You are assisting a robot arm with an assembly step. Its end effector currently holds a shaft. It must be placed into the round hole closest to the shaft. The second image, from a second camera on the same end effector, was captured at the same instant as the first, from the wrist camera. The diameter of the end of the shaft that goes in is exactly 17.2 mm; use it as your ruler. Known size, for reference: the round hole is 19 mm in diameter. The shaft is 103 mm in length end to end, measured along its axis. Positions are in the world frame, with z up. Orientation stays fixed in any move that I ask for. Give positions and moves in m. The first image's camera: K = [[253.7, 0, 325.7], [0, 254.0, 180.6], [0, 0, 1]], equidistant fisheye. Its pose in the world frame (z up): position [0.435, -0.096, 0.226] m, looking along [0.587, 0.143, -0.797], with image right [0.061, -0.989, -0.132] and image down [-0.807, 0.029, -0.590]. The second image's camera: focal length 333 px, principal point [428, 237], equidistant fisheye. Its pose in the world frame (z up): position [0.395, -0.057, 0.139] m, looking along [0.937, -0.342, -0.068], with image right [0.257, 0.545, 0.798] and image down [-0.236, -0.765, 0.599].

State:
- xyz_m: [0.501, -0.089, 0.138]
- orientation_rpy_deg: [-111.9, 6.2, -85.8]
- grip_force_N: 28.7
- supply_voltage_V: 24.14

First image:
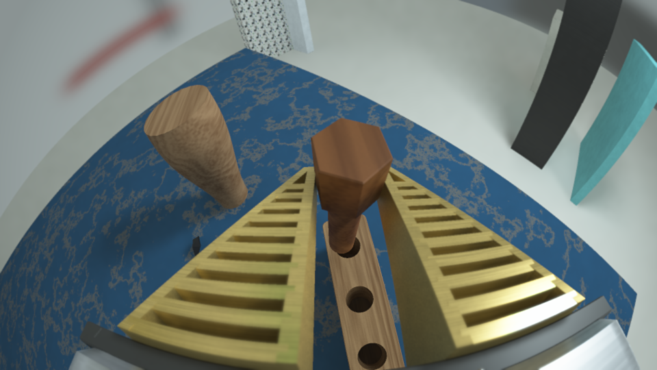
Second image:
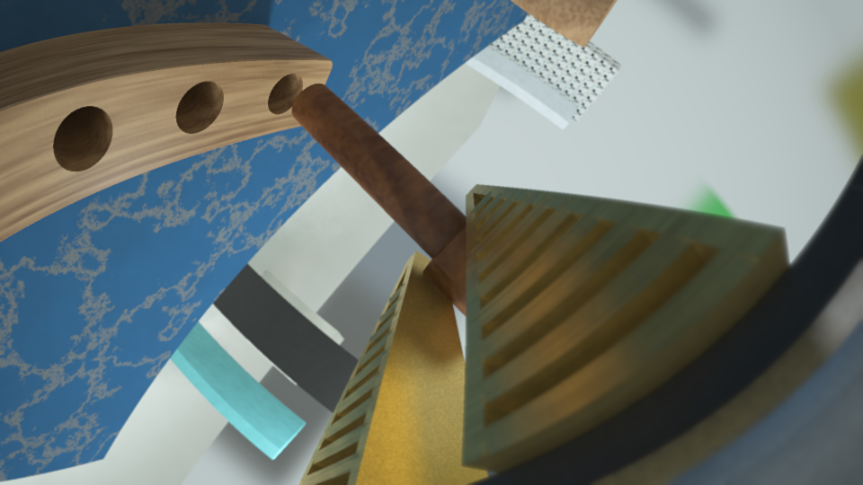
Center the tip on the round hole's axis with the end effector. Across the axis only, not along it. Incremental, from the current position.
[0.002, -0.003, 0.000]
